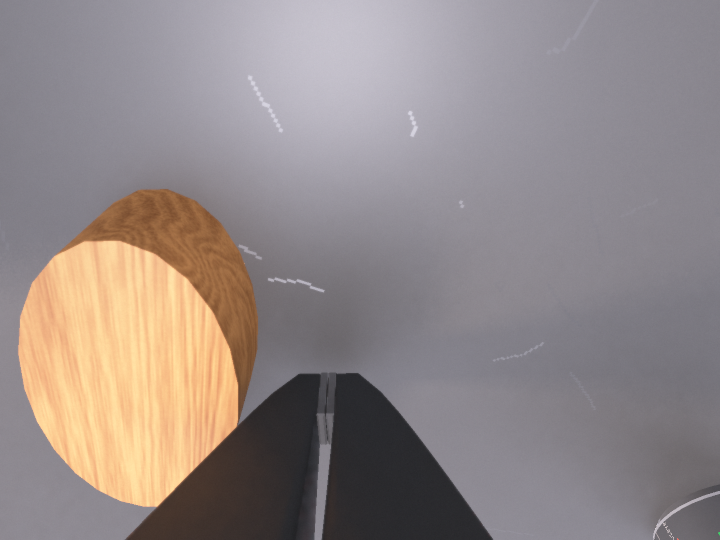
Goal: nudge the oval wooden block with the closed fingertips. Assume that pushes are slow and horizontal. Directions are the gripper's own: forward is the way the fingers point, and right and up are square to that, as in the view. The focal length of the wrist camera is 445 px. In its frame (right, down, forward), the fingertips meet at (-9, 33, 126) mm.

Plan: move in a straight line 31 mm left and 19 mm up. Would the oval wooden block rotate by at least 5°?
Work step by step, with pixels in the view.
The push goes from (329, 386) to (206, 338).
In the view, it goes mostly left.
The center of mass is at (153, 367). Projected to the push's height, it's at (161, 352).
The push's line passes above the center of mass.
Pushing left, above the center of mass, turns it counterclockwise.
Answer: Yes.
